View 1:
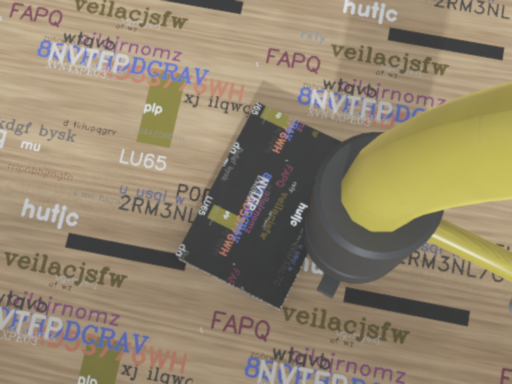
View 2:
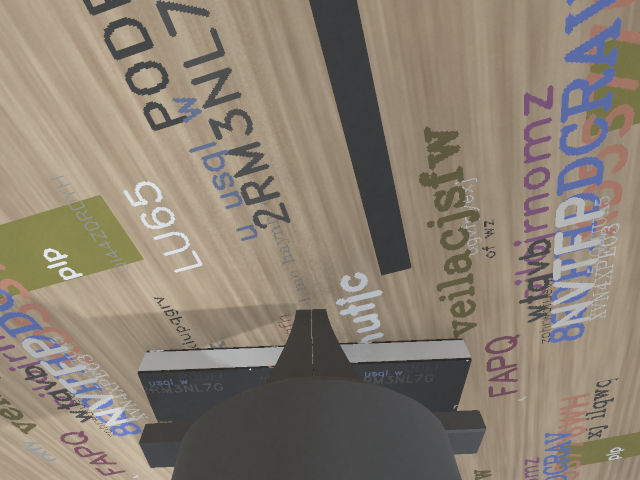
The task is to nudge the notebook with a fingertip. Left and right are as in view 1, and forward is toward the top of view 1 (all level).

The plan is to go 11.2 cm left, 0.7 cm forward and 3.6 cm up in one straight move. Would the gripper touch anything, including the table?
No.
